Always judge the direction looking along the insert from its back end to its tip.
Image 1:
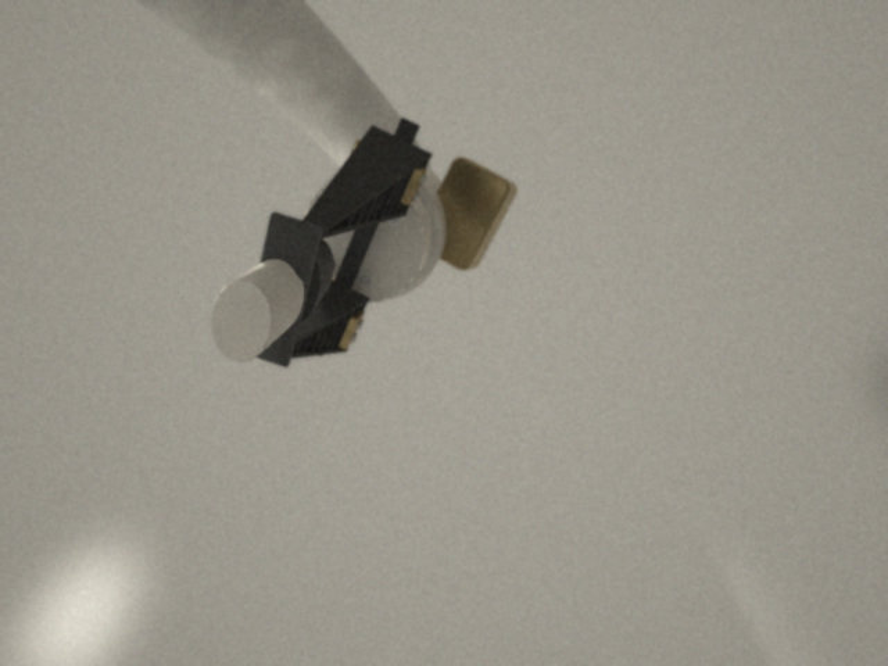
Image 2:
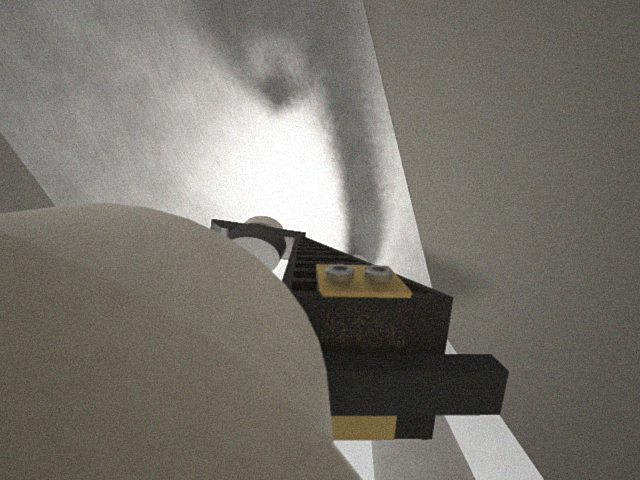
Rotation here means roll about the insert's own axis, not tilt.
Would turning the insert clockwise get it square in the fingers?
No

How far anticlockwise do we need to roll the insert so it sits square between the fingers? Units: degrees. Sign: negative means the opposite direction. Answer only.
7
